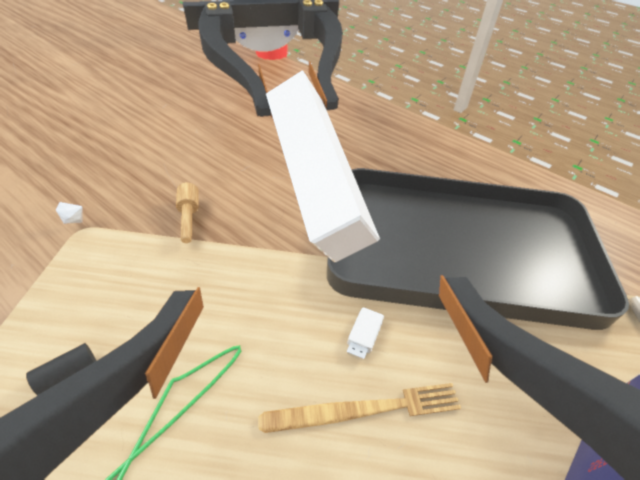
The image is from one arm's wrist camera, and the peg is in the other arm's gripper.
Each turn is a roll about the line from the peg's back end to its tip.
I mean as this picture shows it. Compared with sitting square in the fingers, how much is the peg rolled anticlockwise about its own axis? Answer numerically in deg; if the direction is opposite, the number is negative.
31
